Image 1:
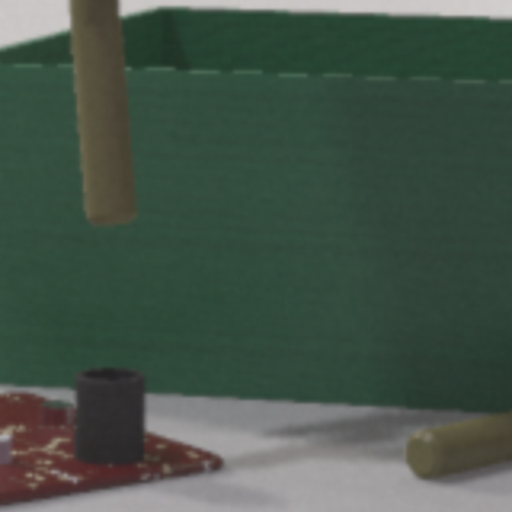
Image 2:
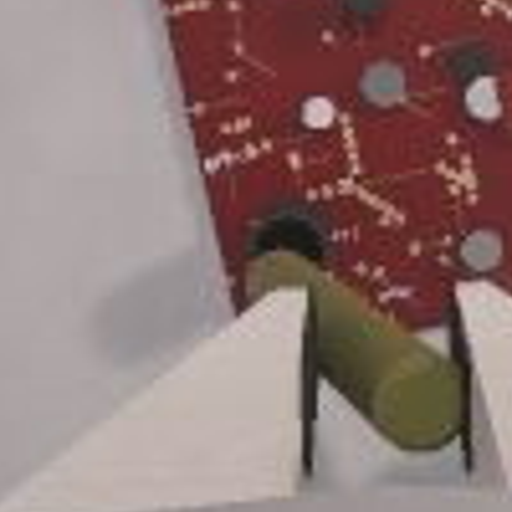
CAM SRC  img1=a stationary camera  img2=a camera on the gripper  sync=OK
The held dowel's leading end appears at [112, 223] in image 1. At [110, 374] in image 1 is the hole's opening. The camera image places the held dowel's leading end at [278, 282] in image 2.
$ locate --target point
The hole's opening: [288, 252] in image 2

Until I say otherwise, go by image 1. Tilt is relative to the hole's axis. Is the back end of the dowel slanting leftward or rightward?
It slants leftward.
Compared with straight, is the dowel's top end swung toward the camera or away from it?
The top end is swung away from the camera.
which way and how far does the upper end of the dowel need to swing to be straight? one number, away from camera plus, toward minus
-13°
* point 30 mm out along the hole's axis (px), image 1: [112, 199]
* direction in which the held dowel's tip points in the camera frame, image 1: [0.08, 1.00, -0.02]
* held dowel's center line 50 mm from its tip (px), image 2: [381, 369]
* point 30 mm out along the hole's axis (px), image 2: [275, 288]
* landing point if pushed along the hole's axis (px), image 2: [289, 252]
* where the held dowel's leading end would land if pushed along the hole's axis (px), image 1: [110, 374]
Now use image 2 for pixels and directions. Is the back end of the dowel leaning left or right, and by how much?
Right, 14°
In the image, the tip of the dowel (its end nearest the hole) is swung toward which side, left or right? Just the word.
left
